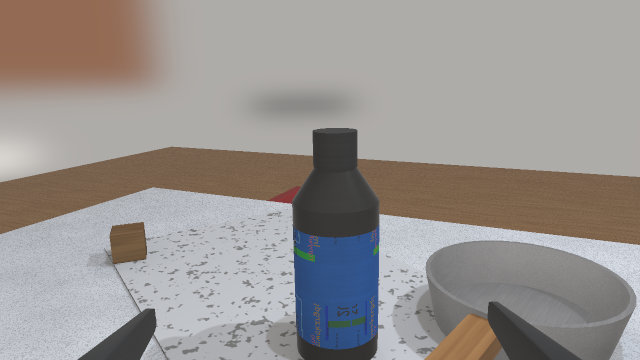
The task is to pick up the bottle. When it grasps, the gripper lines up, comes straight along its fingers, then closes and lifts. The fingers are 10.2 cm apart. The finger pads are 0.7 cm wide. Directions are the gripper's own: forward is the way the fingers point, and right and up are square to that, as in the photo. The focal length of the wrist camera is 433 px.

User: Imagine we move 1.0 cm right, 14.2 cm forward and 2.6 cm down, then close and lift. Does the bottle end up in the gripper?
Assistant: Yes
